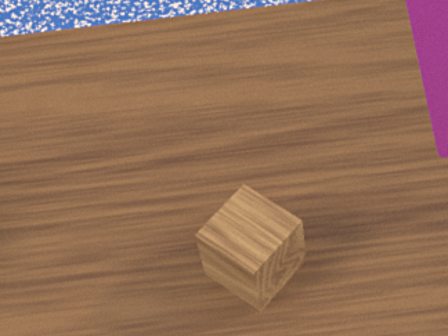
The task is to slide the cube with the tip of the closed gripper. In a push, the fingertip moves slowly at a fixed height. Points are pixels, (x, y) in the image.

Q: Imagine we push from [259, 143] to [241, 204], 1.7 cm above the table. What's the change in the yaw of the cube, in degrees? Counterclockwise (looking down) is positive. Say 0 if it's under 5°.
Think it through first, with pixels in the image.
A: In the image, it goes mostly down.
The center of mass is at [252, 247]. Projected to the push's height, it's at [250, 236].
The push's line passes left of the center of mass.
Pushing down, left of the center of mass, turns it counterclockwise.
Answer: 8
